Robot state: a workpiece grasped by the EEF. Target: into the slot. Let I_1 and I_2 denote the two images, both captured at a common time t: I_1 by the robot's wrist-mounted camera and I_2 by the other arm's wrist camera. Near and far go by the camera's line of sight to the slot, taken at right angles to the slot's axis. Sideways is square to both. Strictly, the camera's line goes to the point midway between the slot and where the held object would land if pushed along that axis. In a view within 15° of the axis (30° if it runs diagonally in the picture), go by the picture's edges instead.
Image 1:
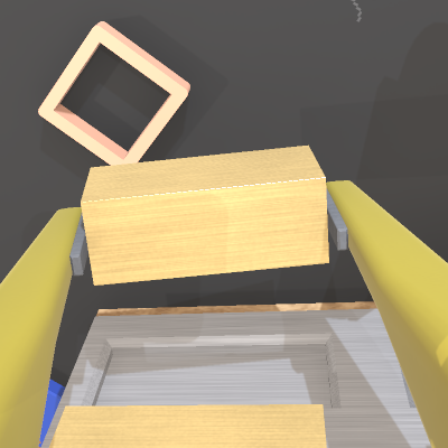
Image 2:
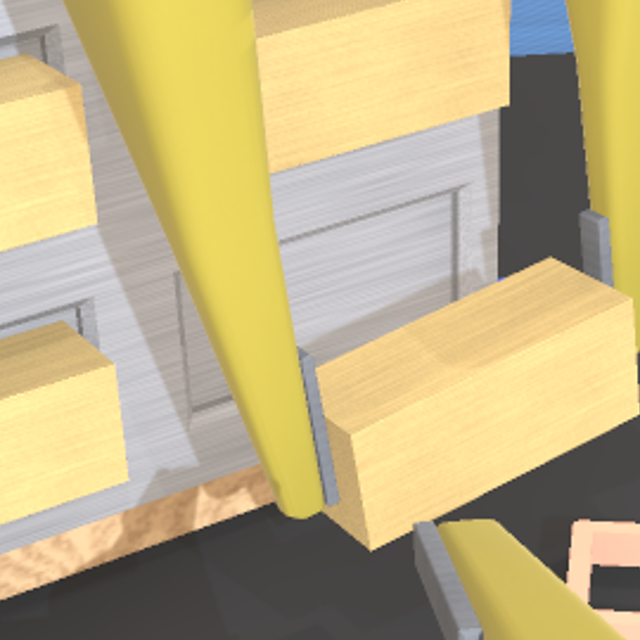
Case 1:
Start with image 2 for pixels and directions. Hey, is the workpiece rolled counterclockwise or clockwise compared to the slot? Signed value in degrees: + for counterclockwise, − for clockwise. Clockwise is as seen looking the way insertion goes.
7
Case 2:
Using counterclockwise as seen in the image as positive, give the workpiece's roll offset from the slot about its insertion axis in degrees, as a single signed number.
7
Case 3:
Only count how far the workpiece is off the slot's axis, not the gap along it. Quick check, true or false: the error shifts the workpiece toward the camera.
True
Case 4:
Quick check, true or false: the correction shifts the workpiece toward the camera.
False
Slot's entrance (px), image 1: (211, 369)
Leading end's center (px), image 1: (208, 252)
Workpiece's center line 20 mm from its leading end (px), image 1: (201, 177)
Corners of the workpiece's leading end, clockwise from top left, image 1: (102, 243), (312, 222), (329, 263), (94, 285)
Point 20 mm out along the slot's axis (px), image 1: (204, 303)
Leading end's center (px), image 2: (427, 375)
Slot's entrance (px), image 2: (332, 305)
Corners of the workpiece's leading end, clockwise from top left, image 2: (280, 383), (550, 256), (560, 368), (302, 495)
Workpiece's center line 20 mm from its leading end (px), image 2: (497, 421)
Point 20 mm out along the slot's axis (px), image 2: (391, 343)
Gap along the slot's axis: 34 mm
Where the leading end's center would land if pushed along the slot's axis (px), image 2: (321, 307)
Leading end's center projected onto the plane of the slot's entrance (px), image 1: (220, 370)
